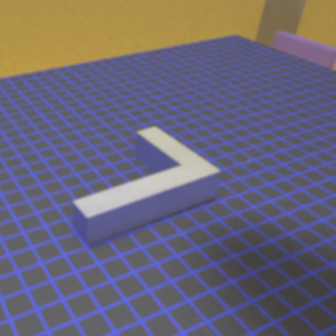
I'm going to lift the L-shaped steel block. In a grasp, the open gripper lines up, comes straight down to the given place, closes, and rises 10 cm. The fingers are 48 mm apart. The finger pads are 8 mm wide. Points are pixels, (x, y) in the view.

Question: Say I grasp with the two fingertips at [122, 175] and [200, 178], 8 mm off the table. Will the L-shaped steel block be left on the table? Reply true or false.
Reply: true
